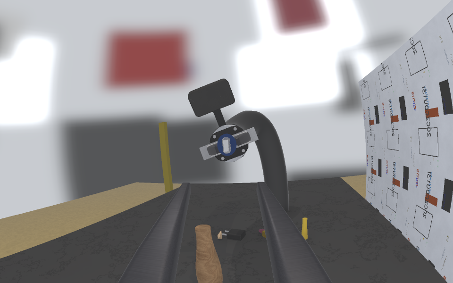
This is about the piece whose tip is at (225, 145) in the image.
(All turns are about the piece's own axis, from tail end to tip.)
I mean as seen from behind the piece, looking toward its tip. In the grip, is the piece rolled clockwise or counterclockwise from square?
Counterclockwise

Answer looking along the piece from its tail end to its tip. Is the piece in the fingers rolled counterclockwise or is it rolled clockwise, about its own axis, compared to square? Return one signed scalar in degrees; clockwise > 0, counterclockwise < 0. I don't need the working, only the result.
-16

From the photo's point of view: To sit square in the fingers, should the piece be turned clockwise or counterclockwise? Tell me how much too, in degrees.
Counterclockwise, 16 degrees
